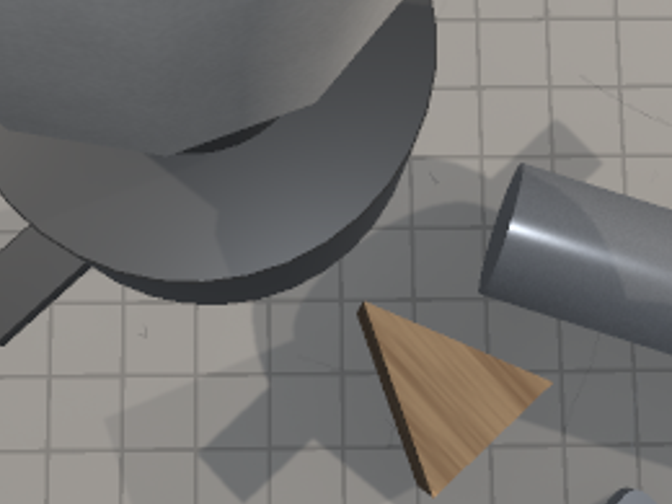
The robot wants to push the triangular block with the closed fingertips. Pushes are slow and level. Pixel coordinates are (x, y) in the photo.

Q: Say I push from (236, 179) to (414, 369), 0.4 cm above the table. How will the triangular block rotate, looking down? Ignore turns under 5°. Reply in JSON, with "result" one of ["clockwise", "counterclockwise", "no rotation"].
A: {"result": "no rotation"}
